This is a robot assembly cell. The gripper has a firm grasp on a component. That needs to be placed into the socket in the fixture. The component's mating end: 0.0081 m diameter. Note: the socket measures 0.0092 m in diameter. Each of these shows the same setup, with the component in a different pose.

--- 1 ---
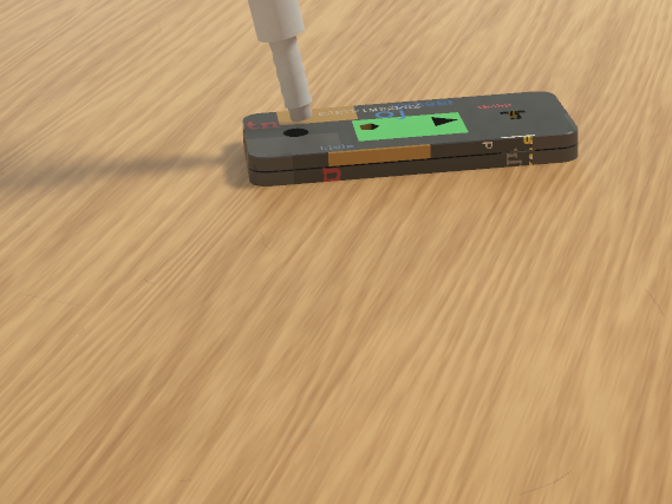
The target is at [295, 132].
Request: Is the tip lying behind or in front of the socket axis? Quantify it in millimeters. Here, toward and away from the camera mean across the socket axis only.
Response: behind, 7 mm

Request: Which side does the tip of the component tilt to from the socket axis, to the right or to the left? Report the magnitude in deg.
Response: right, 10.1 degrees

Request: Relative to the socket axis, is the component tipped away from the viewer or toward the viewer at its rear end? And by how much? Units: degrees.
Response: toward, 0.2 degrees
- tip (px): [301, 117]
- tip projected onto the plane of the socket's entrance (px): [302, 125]

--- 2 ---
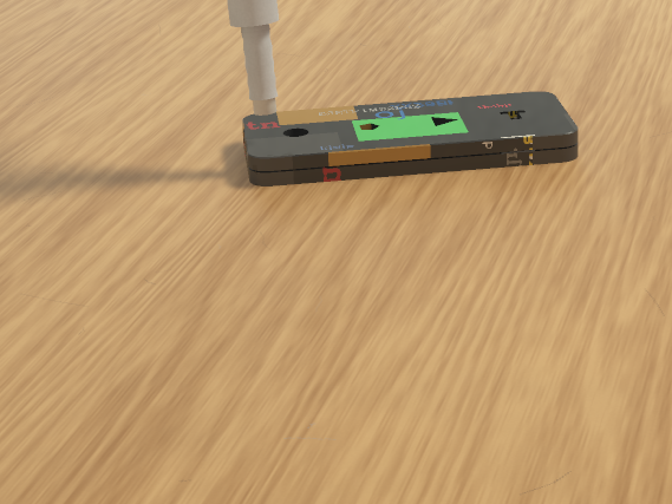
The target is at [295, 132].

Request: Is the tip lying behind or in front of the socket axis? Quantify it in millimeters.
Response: in front, 8 mm

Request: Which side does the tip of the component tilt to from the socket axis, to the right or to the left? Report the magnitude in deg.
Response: right, 3.1 degrees

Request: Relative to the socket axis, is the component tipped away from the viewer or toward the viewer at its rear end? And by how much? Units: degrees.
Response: away, 6.9 degrees
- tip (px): [265, 112]
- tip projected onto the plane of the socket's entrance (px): [267, 141]

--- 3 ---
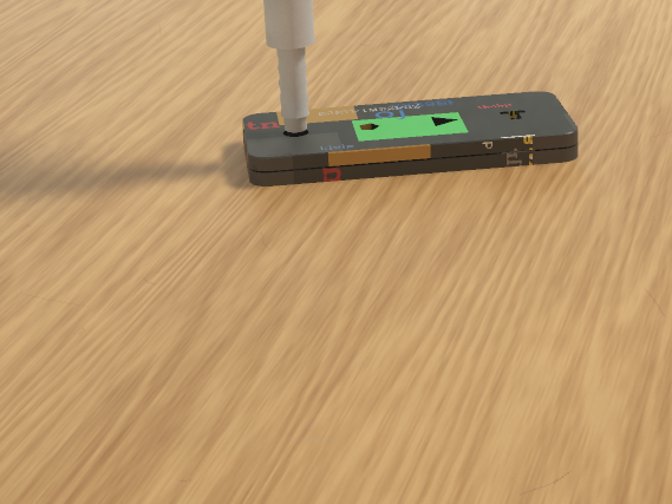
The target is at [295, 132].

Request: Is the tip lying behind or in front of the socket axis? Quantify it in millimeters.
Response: 0 mm

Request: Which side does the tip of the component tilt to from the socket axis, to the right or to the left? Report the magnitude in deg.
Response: right, 0.2 degrees

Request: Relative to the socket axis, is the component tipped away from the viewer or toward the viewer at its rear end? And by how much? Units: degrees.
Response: toward, 0.2 degrees
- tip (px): [295, 128]
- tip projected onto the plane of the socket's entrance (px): [296, 132]

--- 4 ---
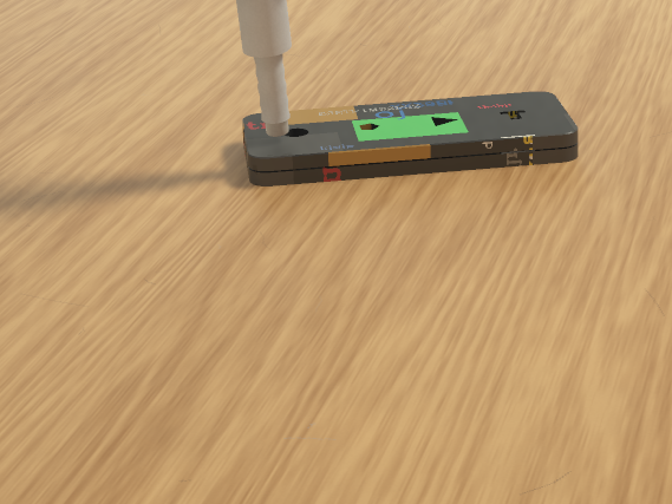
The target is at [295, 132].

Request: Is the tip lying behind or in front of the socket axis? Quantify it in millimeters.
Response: in front, 7 mm

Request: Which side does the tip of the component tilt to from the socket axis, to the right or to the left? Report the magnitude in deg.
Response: right, 3.2 degrees

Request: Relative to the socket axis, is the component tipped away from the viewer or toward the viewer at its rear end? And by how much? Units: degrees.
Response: toward, 5.5 degrees
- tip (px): [277, 132]
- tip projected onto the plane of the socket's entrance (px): [278, 139]

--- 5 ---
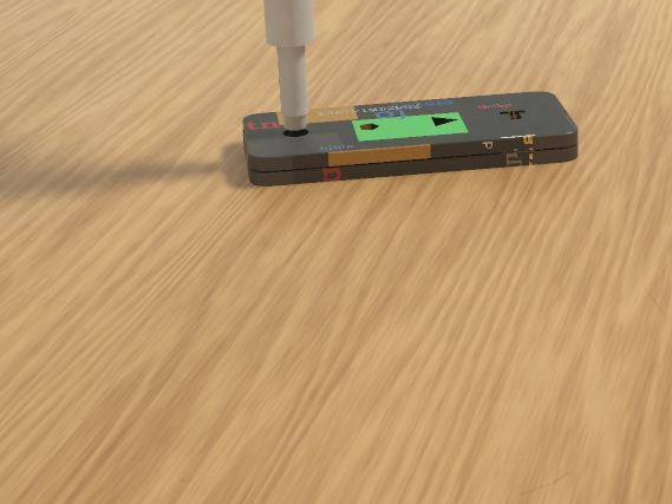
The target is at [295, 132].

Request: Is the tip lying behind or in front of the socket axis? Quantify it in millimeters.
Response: 0 mm

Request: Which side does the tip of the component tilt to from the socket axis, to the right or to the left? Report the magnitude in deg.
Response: 0.0 degrees

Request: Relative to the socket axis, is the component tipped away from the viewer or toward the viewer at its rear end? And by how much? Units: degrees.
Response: 0.0 degrees
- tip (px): [295, 126]
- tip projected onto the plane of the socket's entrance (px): [295, 132]
